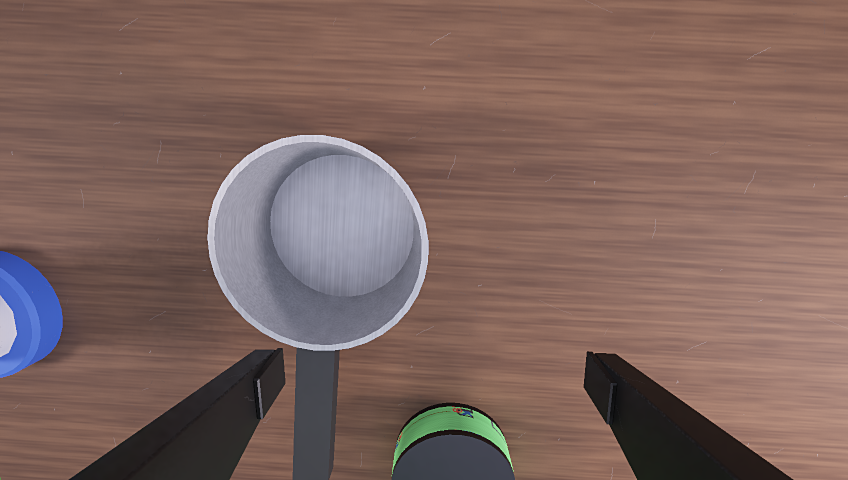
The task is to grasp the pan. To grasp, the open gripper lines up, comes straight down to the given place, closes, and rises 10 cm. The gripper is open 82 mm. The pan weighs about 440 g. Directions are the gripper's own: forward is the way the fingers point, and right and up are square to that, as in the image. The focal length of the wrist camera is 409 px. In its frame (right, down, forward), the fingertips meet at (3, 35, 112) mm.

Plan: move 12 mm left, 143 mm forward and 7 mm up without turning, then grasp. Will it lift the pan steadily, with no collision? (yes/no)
yes

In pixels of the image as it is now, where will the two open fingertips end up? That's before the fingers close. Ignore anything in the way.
(347, 235) and (481, 235)

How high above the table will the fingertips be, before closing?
26 mm
